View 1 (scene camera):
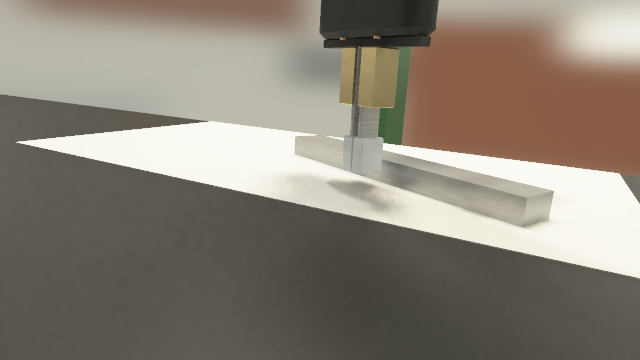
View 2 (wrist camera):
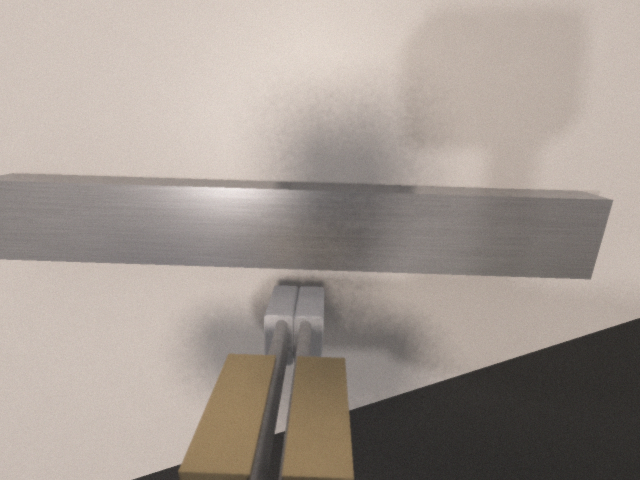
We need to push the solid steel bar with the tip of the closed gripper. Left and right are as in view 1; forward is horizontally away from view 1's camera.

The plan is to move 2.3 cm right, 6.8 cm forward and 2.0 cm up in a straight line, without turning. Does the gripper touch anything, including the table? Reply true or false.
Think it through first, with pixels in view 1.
Path of the gripper's tip: (361, 170) to (381, 133)
Height above the table: 1.1 cm to 3.0 cm
After 1.3 cm, a finger hits the solid steel bar at (373, 160).
Answer: true
